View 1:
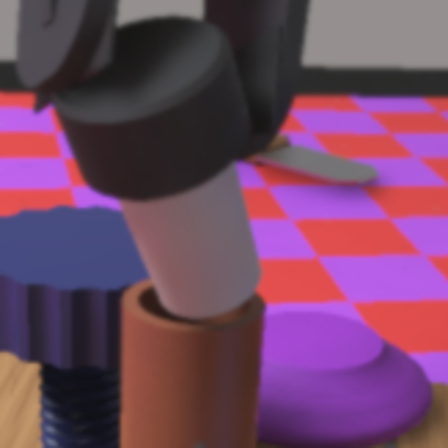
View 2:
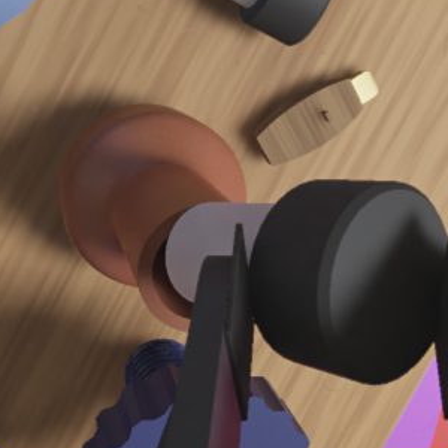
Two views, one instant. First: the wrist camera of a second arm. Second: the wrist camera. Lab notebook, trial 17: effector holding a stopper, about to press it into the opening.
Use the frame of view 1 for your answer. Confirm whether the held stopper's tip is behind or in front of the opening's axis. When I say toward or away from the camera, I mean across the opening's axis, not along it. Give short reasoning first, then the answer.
View 1: tip at (210, 282), opening at (194, 301)
View 2: tip at (210, 253), opening at (206, 270)
Let g be the gap along the axis, d the offset away from view 1's camera, and s the offset to the right in view 1
s ≈ 2.4 mm
In view 1 it looks 3.2 mm out along the axis: 0.92 g + 0.39 d = 3.2
In view 2 it looks 2.0 mm across the axis (right is positive): -0.83 d - 0.56 s = 2.0
Solving: g = 5.2 mm, d = -4.0 mm
So: In front
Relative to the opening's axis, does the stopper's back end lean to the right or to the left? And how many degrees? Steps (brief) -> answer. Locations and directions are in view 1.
Tip at (210, 282)
30 mm back along its center line: (156, 121)
If it were straight, that would be at (219, 91)
The difference has a component of 61.4 px to the left
At about 7.01 px/mm, that's 61.4 / 7.01 = 8.8 mm
Its back end leans asin(8.8 / 30) = 17° that way, so its tip points to the right
So: 17° left
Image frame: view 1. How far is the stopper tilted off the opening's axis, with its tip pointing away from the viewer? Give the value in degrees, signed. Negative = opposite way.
17
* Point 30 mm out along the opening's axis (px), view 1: (202, 118)
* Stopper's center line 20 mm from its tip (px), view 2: (291, 266)
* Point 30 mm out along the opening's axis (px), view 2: (256, 340)
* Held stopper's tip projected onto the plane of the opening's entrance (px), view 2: (203, 244)
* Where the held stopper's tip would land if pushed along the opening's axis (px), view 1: (209, 312)
